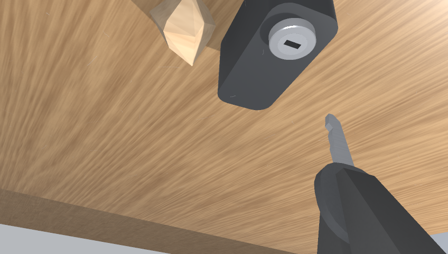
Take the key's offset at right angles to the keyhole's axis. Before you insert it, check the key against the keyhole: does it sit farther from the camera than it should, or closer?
Farther
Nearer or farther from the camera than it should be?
farther
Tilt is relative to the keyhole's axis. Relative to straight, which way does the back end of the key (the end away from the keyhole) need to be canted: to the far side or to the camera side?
Far side
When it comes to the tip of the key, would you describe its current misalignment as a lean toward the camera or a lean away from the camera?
Away
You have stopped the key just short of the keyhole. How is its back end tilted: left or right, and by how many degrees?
Right, 6°
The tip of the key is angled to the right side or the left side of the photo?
It is angled to the left side.
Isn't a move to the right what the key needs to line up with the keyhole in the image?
No
